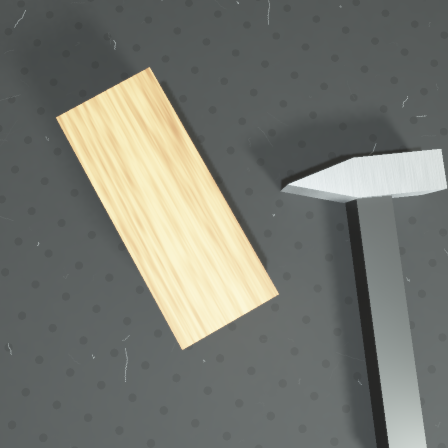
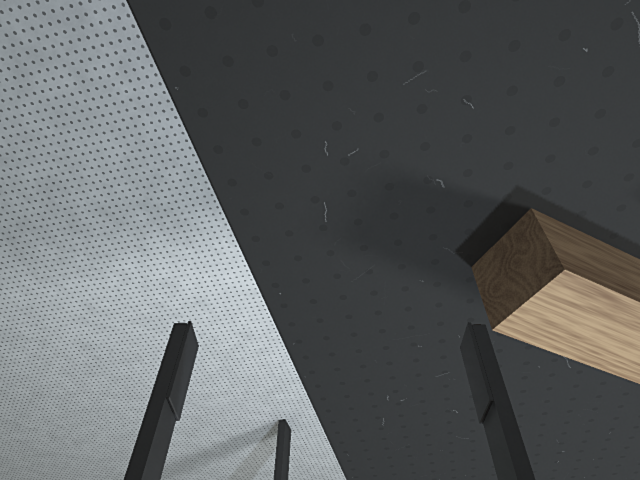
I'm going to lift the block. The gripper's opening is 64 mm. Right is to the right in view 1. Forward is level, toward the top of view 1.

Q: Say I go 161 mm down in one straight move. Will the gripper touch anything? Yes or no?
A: No
